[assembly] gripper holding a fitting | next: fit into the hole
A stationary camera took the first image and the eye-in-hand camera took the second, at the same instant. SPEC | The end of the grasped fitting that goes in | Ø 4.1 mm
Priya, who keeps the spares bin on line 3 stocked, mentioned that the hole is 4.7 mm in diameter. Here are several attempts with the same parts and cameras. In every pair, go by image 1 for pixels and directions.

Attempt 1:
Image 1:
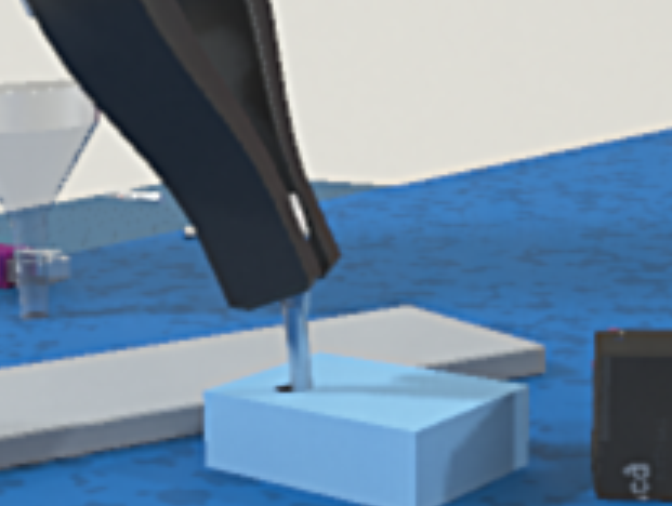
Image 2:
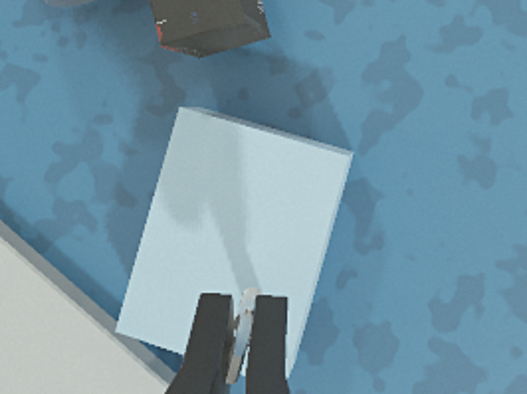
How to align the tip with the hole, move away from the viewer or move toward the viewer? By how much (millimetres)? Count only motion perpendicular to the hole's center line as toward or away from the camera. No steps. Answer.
Away, 1.3 mm
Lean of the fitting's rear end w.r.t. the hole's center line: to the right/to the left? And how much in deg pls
Left, 4°
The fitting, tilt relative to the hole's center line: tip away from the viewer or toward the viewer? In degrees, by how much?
Away, 7°
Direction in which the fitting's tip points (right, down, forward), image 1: [0.15, 0.92, 0.35]

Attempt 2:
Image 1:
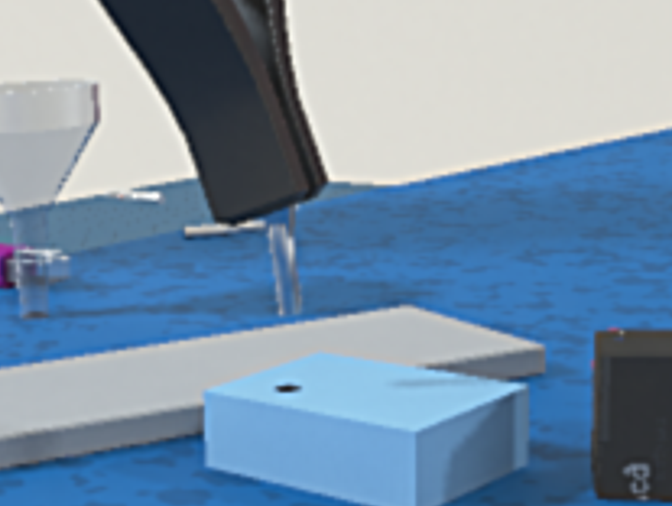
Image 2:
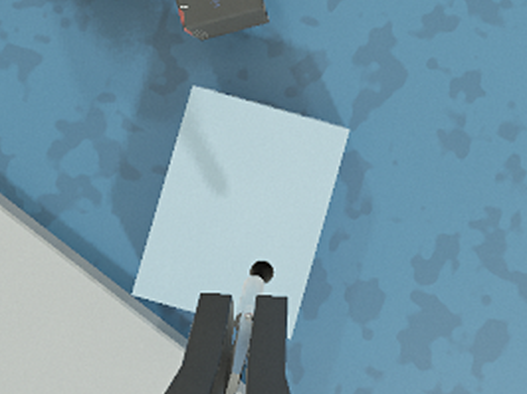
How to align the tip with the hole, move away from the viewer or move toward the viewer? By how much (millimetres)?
Toward, 0.3 mm
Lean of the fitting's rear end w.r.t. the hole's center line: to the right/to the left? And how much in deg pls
Left, 6°
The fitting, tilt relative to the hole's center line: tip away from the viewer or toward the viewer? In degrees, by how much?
Toward, 3°
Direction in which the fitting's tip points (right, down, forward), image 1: [0.16, 0.97, 0.17]
